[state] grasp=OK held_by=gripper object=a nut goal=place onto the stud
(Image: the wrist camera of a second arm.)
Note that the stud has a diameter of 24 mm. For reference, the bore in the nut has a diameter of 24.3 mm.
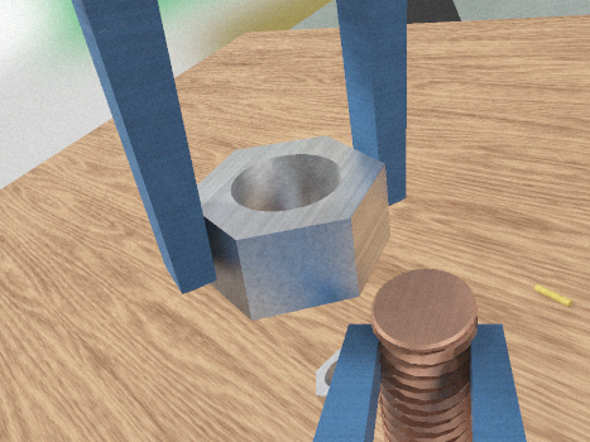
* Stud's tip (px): (423, 304)
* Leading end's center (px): (298, 255)
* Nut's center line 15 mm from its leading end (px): (290, 201)
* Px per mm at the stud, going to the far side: 3.5
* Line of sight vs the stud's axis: 43.9°
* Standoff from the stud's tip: 1.7 mm
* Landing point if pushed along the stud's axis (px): (299, 260)
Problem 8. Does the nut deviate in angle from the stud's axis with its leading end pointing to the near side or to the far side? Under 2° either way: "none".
Near side
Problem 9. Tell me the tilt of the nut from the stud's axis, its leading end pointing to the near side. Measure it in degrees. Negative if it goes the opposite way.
4.4
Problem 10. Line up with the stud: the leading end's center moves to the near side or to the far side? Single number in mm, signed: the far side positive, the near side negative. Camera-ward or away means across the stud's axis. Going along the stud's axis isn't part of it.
-20.2
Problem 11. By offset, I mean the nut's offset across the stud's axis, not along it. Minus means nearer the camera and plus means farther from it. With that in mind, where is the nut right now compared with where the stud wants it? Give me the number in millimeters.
+20.2 mm
